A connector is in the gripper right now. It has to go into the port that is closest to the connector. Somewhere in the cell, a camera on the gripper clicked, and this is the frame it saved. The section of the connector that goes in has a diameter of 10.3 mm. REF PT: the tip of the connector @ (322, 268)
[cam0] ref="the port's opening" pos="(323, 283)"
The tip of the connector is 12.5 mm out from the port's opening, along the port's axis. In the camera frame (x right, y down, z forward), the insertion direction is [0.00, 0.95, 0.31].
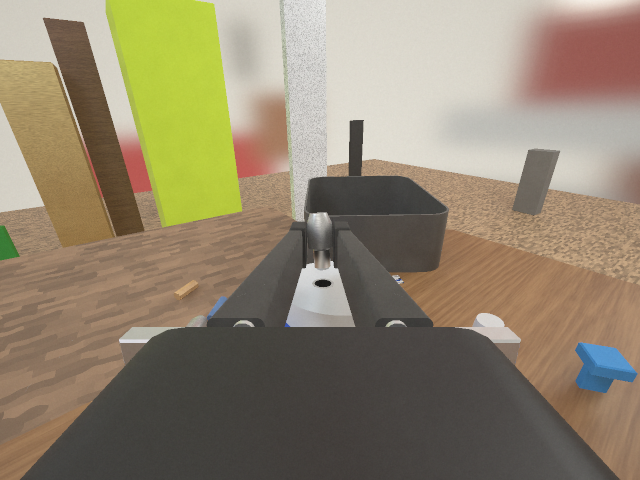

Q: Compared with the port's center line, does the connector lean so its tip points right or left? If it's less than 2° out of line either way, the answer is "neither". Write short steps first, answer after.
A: Tip at (322, 268)
30 mm back along its center line: (318, 221)
If it were straight, that would be at (323, 222)
The difference has a component of 4.2 px left
At about 1.66 px/mm, that's 4.2 / 1.66 = 2.5 mm
Its tail end leans asin(2.5 / 30) = 5° that way, so its tip points right
Answer: Right
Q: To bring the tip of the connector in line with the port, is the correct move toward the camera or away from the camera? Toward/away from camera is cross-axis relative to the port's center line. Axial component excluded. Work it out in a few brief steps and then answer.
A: Tip at (322, 268), port at (323, 283)
Gap along the axis ≈ 12.5 mm
Pushed straight in, it lands at (322, 286)
Its miss has a component of 3.3 px toward the camera
Scale that way ≈ 0.71 px/mm
Offset = 3.3 / 0.71 = 4.6 mm
Answer: Away
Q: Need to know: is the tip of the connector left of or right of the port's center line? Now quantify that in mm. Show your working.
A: Tip at (322, 268), port at (323, 283)
Gap along the axis ≈ 12.5 mm
Pushed straight in, it lands at (322, 286)
Its miss has a component of 0.2 px left
Scale that way ≈ 1.54 px/mm
Offset = 0.2 / 1.54 = 0.1 mm
Answer: Left, 0.1 mm
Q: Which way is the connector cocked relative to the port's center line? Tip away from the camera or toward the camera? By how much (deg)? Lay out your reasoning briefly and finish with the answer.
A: If it were straight, the connector would be seen about 66° from end-on
It's seen about 75° from end-on
Its tail end leans 75 - 66 = 9° away from the camera, so its tip points toward the camera
Answer: Toward, 9°
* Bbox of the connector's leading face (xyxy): [317, 267, 328, 270]
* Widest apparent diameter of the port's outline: 17 px
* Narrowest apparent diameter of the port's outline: 8 px
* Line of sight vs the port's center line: 63°
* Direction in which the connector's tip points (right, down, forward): [0.08, 0.98, 0.16]
